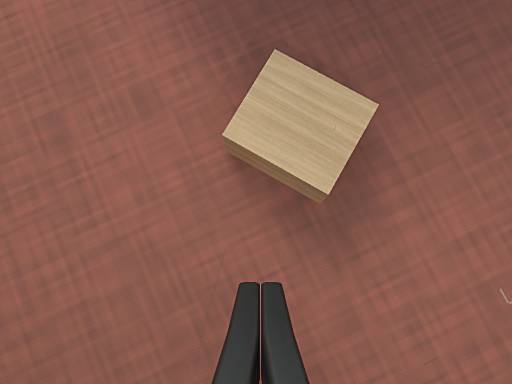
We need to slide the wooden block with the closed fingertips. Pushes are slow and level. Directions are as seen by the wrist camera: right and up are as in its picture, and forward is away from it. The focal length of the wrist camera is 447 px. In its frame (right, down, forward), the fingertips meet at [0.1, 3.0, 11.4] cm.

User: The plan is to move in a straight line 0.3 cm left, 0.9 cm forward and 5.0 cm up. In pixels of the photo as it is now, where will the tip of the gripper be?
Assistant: [248, 116]

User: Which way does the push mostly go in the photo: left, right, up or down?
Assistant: up

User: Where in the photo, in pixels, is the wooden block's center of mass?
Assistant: [298, 129]

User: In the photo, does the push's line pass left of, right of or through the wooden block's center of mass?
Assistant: Left of it

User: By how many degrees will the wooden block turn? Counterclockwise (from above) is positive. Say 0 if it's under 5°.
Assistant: -38
